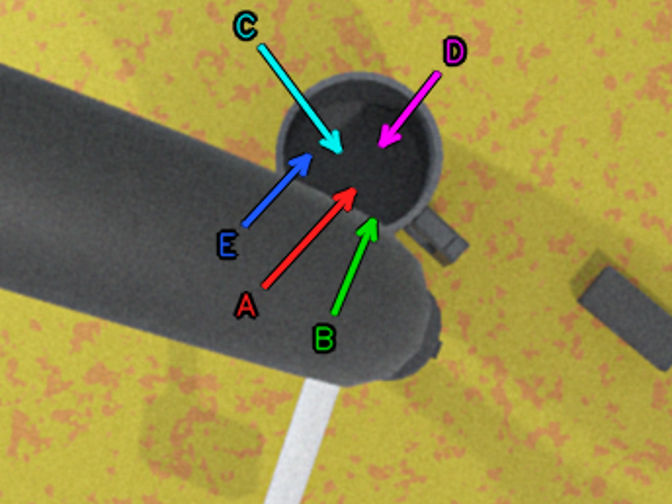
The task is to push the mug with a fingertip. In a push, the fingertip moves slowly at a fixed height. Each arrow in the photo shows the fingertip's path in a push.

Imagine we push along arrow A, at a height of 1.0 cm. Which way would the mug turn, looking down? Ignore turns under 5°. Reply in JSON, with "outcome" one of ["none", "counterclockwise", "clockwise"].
{"outcome": "none"}
